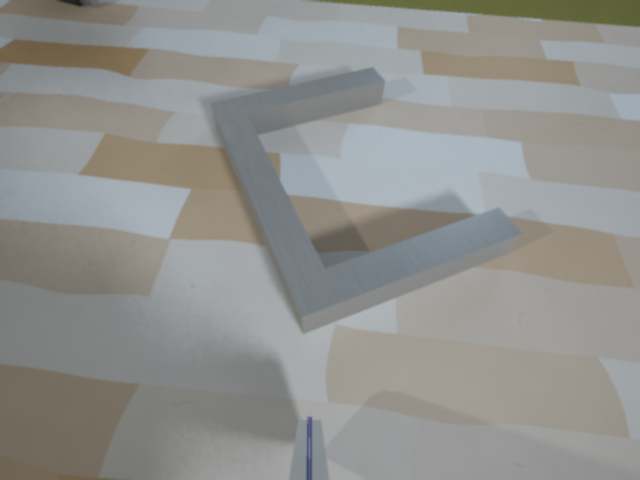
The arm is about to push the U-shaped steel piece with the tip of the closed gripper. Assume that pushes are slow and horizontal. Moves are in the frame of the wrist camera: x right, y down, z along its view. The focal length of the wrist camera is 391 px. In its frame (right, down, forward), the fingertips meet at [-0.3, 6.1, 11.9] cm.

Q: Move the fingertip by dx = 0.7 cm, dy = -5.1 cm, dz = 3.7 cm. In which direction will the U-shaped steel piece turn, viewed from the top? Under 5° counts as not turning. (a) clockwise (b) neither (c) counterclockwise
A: b

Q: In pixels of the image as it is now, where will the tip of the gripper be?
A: [328, 265]
